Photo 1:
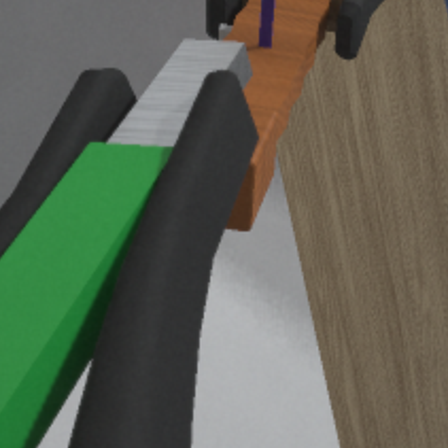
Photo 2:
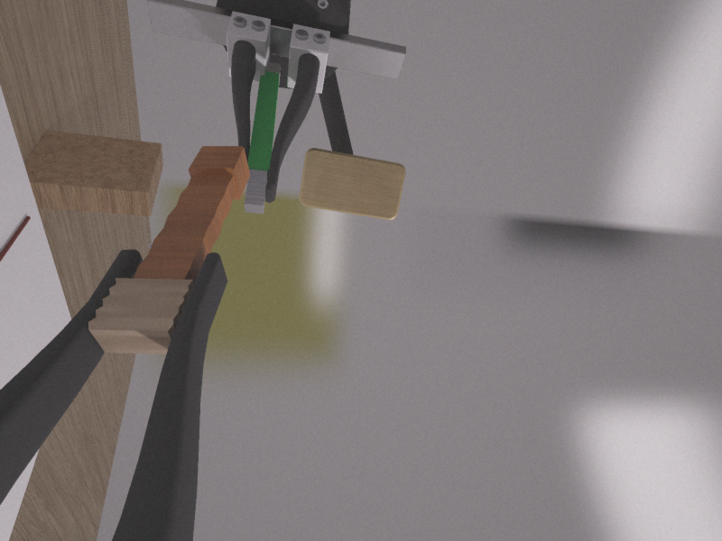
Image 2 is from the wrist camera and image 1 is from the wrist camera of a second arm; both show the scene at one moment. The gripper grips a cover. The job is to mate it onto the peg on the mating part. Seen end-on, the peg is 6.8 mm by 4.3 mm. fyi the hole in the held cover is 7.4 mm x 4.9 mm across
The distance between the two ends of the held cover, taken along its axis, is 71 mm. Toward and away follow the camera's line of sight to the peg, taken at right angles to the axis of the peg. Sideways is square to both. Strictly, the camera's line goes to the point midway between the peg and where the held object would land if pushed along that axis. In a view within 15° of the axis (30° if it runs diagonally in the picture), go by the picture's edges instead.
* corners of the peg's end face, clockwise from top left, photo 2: x=244, y=203, x=263, y=205, x=263, y=213, x=244, y=211
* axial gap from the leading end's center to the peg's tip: 1.9 mm
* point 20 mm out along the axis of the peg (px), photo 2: x=249, y=251
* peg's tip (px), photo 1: x=218, y=57
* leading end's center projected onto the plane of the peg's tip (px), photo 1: x=191, y=201
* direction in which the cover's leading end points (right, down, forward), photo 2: [0.06, -0.70, 0.71]
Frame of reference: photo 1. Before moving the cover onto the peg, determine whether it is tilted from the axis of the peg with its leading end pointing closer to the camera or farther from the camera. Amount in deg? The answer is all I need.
closer, 10°
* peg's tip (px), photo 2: x=254, y=208
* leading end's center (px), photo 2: x=226, y=161
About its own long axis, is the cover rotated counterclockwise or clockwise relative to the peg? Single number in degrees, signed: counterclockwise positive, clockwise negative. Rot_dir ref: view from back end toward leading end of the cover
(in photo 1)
13
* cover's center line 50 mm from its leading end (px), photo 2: x=171, y=270
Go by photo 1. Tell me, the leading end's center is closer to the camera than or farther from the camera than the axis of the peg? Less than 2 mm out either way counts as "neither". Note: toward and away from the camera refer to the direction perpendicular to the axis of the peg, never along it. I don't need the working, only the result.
farther
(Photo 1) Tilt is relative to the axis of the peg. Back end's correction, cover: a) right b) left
a
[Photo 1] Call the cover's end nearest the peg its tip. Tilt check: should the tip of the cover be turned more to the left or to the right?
left
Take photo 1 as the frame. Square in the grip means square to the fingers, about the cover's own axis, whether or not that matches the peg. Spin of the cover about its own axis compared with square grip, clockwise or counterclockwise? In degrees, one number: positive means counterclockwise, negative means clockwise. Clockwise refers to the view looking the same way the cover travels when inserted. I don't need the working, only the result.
1
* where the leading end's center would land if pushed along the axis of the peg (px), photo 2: x=227, y=157
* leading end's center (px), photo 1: x=197, y=191
